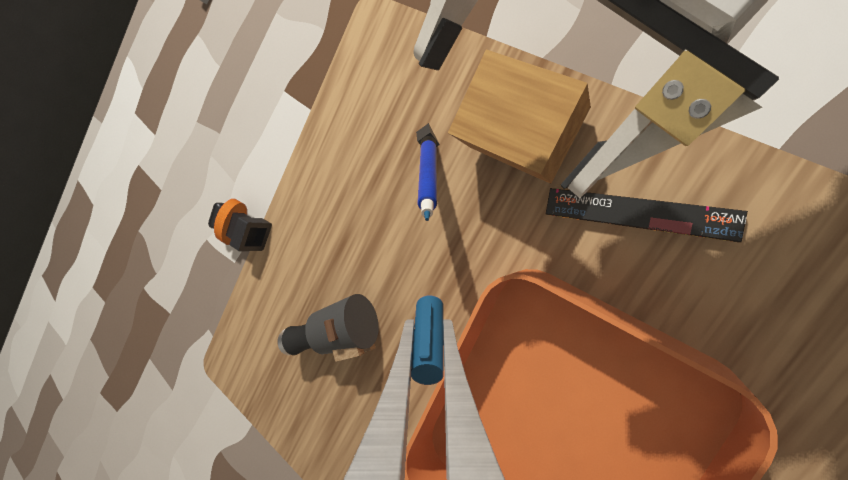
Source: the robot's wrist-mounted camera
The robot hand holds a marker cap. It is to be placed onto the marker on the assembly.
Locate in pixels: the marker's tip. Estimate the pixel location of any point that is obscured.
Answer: (427, 219)
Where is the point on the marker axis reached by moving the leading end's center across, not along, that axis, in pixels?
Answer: (425, 305)
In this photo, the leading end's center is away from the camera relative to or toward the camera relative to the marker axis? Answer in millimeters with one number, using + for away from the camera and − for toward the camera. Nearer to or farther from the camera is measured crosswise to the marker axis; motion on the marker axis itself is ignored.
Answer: 0
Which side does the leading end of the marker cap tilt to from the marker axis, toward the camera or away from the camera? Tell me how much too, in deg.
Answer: Away, 3.3°
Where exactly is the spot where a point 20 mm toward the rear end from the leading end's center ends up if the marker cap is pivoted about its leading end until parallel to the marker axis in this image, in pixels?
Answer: (429, 347)
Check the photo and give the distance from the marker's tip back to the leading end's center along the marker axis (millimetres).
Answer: 59 mm
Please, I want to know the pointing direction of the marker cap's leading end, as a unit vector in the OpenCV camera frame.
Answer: [0.02, -0.55, 0.83]
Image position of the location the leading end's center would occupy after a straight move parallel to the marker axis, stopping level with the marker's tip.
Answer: (430, 219)
